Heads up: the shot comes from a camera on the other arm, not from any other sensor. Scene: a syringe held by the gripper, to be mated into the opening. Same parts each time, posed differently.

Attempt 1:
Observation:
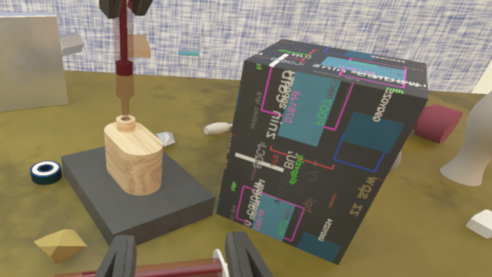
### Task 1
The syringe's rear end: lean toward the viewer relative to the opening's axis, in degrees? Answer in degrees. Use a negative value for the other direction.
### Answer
0
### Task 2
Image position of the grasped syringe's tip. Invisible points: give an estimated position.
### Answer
(125, 116)

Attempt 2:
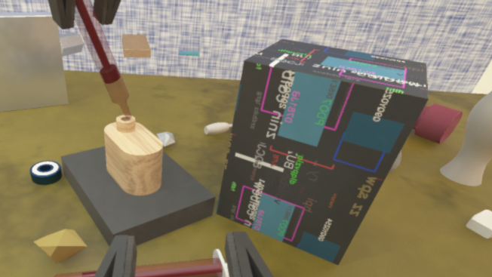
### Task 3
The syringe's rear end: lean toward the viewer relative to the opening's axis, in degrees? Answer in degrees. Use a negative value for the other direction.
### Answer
7
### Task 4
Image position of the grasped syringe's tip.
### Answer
(129, 117)

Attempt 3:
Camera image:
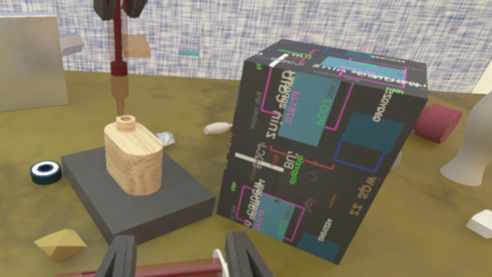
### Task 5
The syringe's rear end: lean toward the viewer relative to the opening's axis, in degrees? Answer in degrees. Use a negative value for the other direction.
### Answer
0
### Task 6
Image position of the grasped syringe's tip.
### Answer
(120, 115)

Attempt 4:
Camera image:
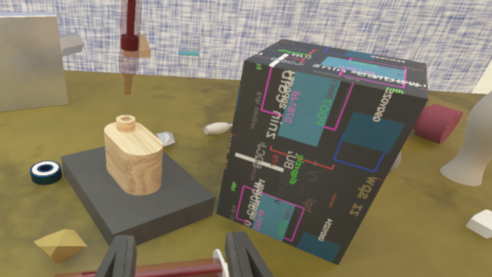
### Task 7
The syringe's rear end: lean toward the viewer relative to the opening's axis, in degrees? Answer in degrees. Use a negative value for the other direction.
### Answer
4
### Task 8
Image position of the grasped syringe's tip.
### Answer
(127, 93)

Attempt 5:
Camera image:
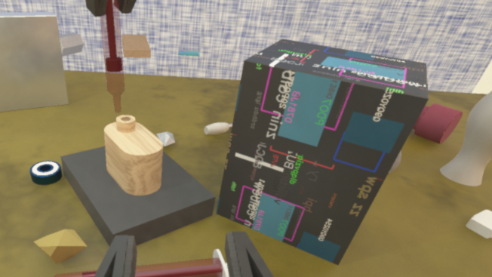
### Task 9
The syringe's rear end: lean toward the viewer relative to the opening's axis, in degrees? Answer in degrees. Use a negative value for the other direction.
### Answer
-2
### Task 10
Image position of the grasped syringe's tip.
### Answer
(118, 111)

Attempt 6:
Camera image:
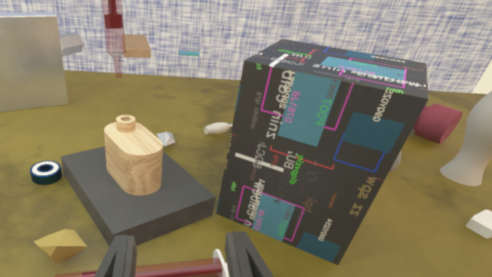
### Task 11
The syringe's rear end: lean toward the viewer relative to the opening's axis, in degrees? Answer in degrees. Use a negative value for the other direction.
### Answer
-16
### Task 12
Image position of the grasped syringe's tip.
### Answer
(119, 77)

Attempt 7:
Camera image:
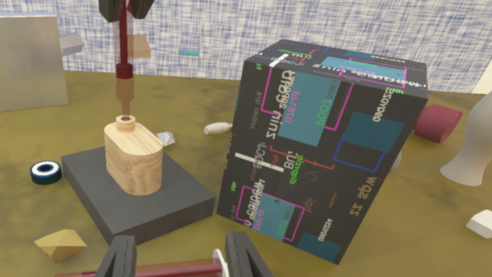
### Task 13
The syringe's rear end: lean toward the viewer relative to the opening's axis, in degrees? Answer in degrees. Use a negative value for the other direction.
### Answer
0
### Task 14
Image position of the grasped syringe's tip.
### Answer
(126, 118)

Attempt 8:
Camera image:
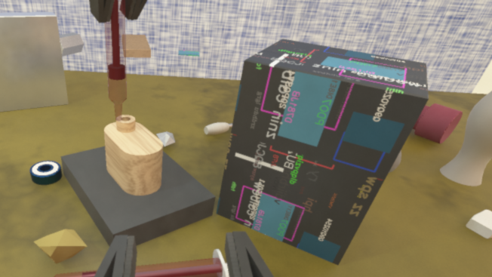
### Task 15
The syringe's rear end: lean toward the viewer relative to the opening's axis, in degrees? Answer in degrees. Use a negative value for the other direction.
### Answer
0
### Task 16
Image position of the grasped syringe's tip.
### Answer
(118, 119)
